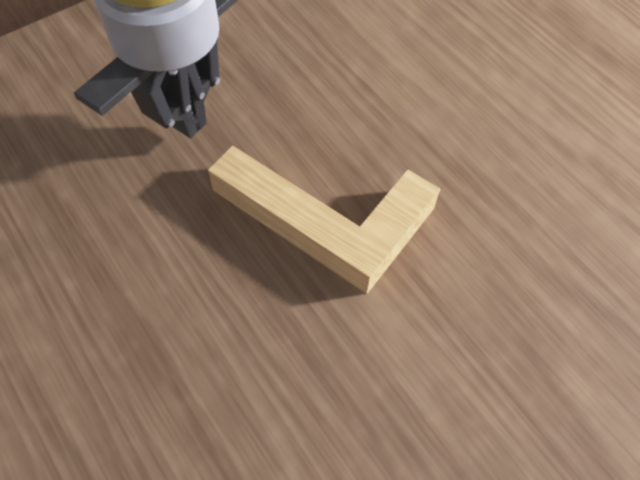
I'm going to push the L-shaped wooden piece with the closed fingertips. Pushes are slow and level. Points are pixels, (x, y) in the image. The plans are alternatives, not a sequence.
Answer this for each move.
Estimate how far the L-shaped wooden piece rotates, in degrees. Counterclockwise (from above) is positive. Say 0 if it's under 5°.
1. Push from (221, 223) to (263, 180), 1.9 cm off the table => -18
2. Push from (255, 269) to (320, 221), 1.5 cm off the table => 0
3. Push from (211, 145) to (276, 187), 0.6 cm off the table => 0
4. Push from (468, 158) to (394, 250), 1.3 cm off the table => -26
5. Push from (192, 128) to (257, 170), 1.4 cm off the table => 0
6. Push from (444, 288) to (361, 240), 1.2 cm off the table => 0
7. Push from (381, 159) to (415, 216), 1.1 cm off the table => -25
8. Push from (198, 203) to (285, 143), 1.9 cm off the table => -37
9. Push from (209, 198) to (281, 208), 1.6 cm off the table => -13
